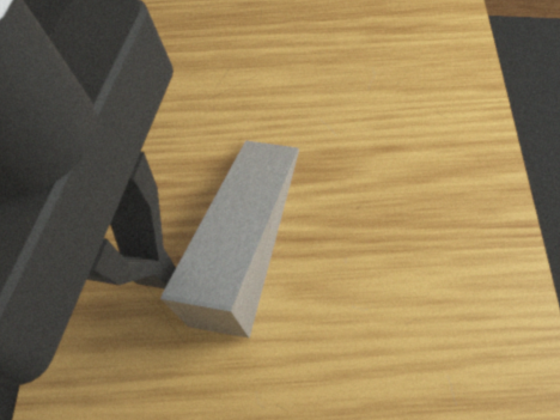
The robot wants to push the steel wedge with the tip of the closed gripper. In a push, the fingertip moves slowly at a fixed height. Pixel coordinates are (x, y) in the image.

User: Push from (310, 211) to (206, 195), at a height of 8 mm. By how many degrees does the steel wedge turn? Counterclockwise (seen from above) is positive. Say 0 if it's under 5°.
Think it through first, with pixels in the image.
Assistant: In the image, it goes mostly left.
The center of mass is at (234, 248). Projected to the push's height, it's at (237, 253).
The push's line passes above the center of mass.
Pushing left, above the center of mass, turns it counterclockwise.
Answer: 49
